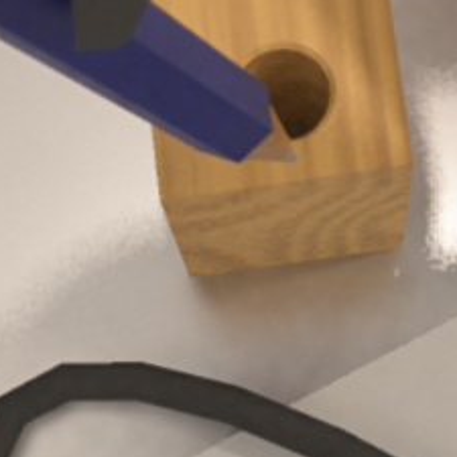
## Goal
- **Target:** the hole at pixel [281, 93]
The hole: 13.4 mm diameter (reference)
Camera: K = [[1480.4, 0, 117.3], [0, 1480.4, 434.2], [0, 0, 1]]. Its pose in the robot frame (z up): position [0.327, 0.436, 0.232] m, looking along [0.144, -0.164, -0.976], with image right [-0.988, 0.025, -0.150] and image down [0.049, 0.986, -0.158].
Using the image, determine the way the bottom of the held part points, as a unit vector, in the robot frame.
[-0.30, -0.09, -0.95]
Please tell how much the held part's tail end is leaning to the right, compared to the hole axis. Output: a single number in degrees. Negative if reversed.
-18
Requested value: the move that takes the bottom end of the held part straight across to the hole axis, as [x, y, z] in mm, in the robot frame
[1.4, -12.0, 0.0]
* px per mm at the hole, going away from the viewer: 7.0
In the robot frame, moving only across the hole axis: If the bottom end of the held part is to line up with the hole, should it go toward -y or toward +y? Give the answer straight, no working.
-y
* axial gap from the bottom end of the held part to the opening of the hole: 7.4 mm
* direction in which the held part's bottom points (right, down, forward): [0.44, 0.05, 0.90]
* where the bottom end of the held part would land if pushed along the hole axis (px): [295, 176]
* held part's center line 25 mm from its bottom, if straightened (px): [286, 83]
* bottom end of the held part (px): [293, 158]
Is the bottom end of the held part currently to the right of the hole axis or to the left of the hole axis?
right
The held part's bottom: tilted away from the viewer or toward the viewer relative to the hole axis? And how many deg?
4 degrees away
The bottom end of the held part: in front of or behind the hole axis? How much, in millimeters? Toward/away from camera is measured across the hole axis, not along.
12.0 mm in front
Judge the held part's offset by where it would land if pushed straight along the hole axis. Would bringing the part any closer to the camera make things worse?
Yes
